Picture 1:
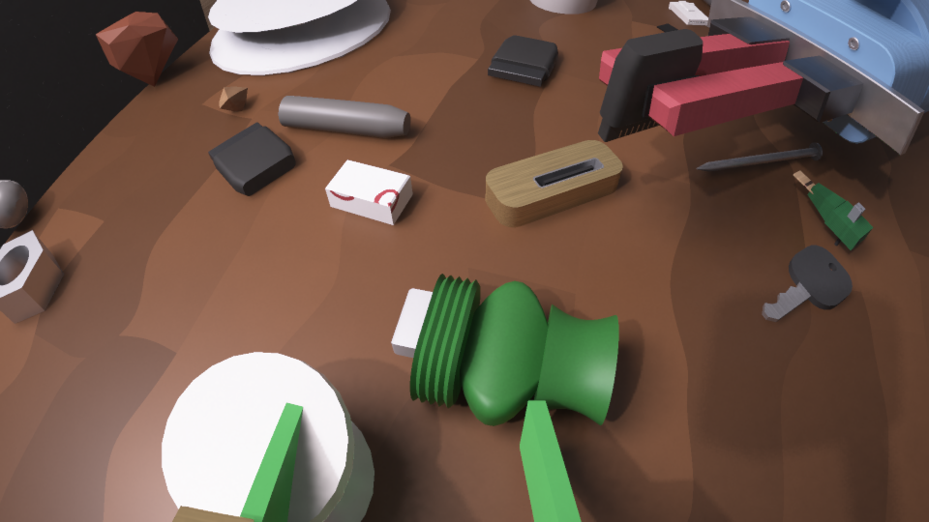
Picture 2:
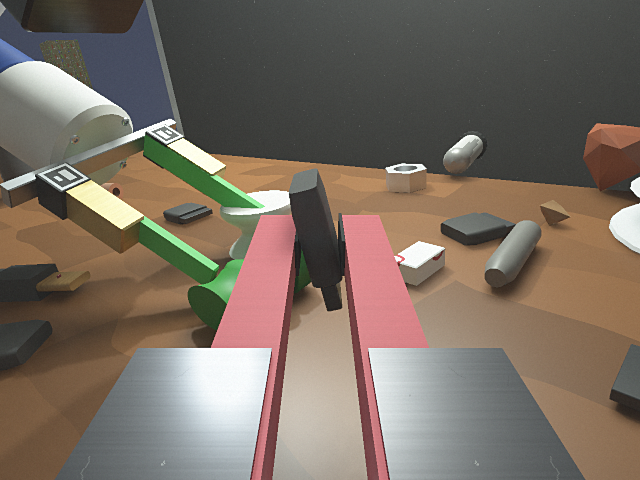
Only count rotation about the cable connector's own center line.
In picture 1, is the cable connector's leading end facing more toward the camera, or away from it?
Away
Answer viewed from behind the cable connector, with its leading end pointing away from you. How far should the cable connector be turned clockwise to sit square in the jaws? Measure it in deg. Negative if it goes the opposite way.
0
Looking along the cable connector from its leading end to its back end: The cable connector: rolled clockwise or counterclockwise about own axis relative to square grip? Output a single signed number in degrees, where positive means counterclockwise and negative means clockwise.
0
